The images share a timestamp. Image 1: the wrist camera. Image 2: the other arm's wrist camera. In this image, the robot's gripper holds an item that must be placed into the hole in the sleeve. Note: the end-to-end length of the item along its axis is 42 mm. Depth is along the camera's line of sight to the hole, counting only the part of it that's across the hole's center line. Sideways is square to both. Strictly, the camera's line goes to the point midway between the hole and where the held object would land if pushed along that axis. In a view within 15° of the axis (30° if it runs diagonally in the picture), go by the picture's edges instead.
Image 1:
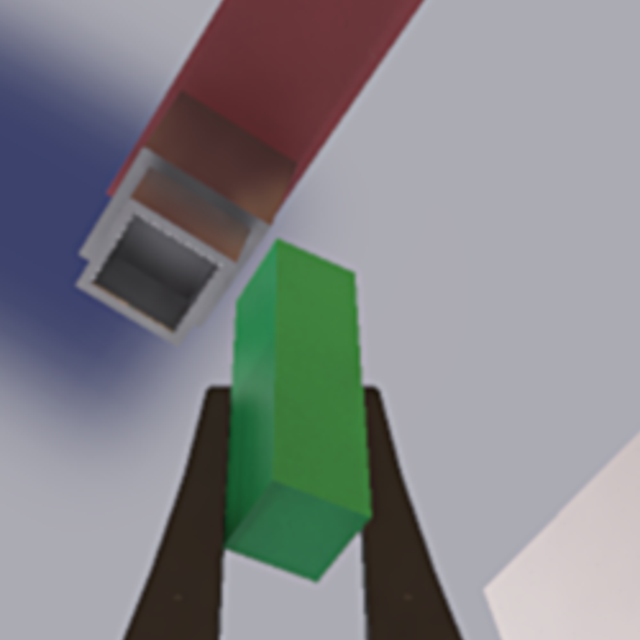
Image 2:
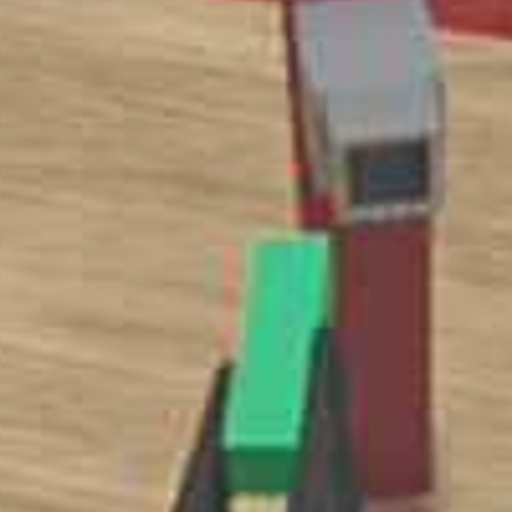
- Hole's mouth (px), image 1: (154, 274)
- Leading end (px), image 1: (295, 286)
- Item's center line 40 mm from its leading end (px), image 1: (295, 520)
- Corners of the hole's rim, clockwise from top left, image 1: (134, 213), (219, 265), (173, 332), (91, 283)
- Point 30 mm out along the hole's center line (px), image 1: (84, 404)
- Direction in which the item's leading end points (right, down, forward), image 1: [0.00, -0.60, 0.80]
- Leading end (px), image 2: (294, 262)
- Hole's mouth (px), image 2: (389, 177)
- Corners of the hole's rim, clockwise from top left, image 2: (345, 149), (431, 139), (431, 204), (348, 214)
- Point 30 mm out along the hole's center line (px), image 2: (422, 321)
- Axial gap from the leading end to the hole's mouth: 3 mm
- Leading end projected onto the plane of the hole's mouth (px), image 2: (291, 247)
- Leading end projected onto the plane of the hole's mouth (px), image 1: (299, 274)

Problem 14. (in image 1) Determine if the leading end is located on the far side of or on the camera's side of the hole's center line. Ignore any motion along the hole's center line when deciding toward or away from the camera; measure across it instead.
Camera's side

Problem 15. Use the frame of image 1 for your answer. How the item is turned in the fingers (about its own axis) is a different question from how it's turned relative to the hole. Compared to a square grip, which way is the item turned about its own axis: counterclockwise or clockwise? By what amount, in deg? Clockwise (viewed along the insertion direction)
Clockwise, 28°

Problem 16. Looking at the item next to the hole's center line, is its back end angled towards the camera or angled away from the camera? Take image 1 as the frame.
Away

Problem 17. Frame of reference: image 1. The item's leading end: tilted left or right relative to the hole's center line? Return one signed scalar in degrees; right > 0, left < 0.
-12
